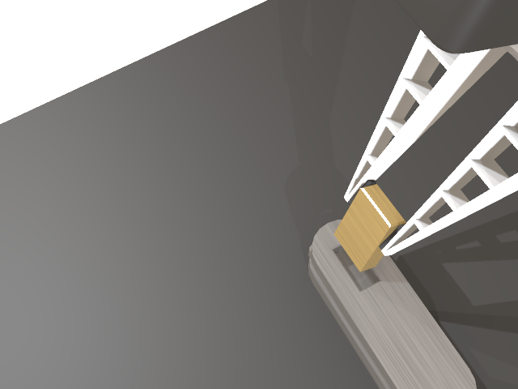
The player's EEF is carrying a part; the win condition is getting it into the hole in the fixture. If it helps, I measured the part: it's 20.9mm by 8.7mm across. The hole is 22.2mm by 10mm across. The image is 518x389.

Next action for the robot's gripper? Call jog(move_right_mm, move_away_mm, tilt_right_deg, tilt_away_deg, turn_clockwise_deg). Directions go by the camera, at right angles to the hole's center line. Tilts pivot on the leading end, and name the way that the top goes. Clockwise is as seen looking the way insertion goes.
jog(2.6, -3.8, -11, -15, 0)

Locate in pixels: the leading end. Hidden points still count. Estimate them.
(353, 251)

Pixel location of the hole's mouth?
(356, 264)

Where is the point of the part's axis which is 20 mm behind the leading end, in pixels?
(371, 222)

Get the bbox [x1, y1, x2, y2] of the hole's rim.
[333, 239, 380, 290]

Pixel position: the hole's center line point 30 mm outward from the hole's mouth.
(366, 231)

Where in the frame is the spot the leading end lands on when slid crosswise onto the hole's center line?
(357, 260)

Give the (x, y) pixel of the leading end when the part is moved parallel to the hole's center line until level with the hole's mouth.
(352, 254)

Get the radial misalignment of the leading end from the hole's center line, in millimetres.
4.6
